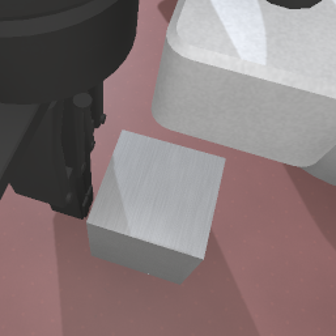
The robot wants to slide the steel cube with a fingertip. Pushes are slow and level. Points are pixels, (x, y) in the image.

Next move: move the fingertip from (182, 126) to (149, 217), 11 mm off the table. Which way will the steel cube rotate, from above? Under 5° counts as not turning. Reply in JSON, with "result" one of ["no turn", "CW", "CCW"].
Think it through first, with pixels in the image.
In the image, it goes mostly down.
The center of mass is at (152, 211). Projected to the push's height, it's at (149, 221).
The push's line passes through the center of mass.
Pushing down, through the center of mass, slides it with almost no turn.
Answer: {"result": "no turn"}
